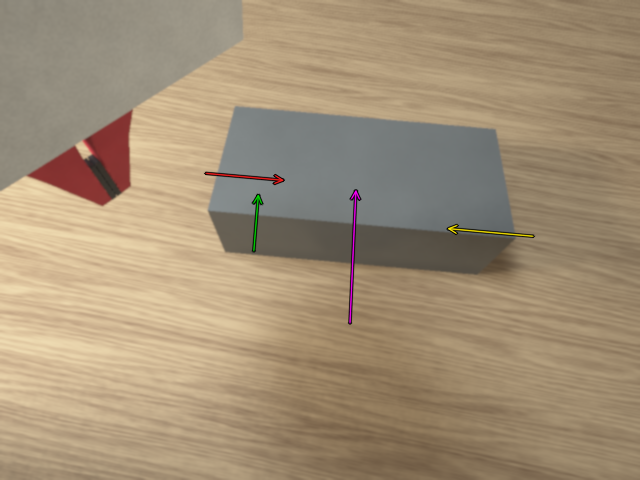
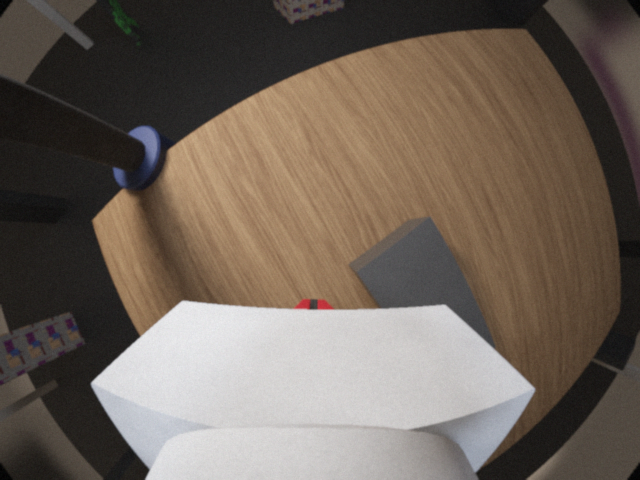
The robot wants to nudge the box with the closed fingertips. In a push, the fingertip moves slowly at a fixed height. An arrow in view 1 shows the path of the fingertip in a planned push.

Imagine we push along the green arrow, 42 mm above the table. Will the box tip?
No.

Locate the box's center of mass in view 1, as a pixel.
(357, 191)
